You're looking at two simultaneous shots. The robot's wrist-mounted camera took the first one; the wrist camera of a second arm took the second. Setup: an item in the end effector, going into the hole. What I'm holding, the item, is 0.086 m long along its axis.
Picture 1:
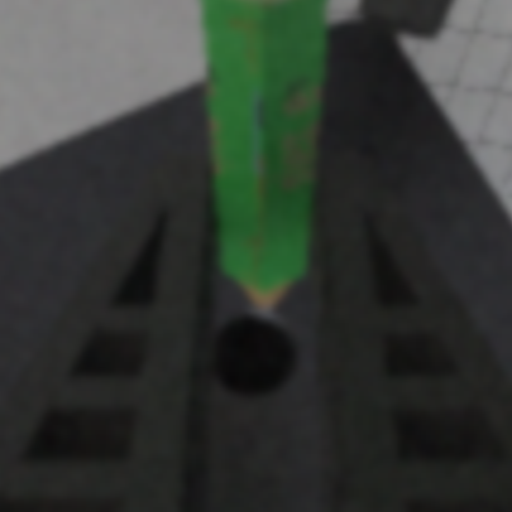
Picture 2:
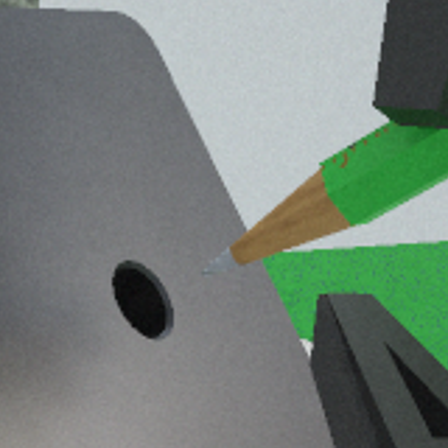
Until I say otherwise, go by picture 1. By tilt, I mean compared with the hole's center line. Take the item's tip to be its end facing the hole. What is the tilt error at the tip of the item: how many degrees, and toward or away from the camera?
4° away from the camera
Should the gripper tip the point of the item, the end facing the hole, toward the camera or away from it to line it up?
Toward the camera
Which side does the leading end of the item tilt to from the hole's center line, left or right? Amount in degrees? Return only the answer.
right, 3 degrees
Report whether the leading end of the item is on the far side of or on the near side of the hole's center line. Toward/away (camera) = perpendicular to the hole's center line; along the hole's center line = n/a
far side
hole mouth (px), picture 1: [252, 352]
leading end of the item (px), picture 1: [265, 308]
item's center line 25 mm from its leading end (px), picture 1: [265, 233]
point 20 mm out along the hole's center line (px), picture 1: [264, 295]
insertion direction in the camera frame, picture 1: [-0.07, 0.42, 0.90]
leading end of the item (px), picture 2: [204, 274]
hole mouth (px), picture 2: [143, 300]
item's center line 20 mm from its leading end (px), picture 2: [342, 194]
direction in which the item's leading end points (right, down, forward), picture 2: [-0.72, 0.43, 0.55]
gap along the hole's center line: 11 mm
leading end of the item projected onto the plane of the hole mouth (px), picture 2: [141, 310]
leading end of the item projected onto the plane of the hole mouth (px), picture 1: [259, 337]
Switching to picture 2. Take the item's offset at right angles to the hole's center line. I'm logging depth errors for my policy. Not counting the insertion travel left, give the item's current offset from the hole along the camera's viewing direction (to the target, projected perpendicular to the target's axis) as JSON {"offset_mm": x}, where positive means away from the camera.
{"offset_mm": -2}
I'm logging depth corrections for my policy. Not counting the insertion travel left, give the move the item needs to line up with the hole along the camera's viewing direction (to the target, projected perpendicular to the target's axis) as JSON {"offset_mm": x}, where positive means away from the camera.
{"offset_mm": 2}
